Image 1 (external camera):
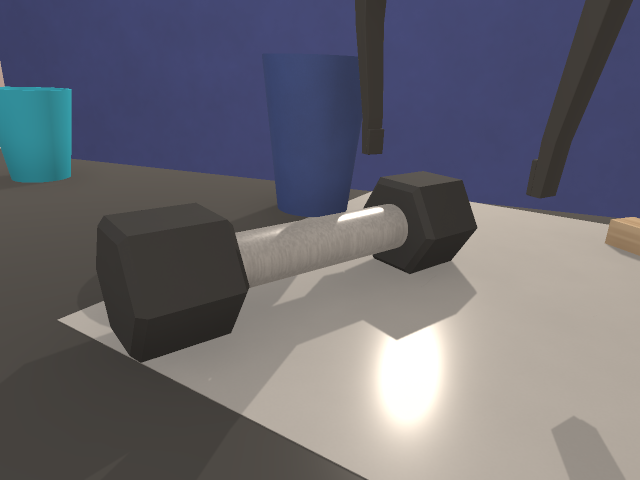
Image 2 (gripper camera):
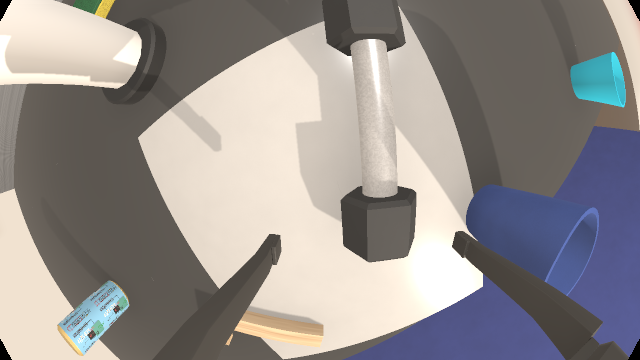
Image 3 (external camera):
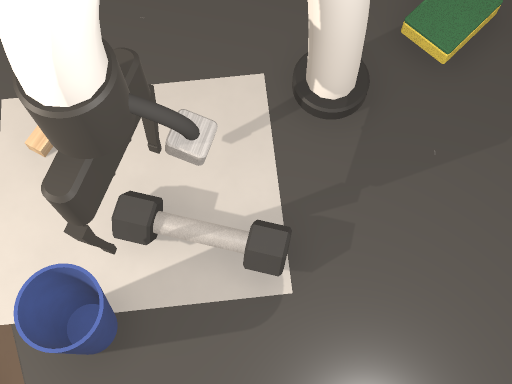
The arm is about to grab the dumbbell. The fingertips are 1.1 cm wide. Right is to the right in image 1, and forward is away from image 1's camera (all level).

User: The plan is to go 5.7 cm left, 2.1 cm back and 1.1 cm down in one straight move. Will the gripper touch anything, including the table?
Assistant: No
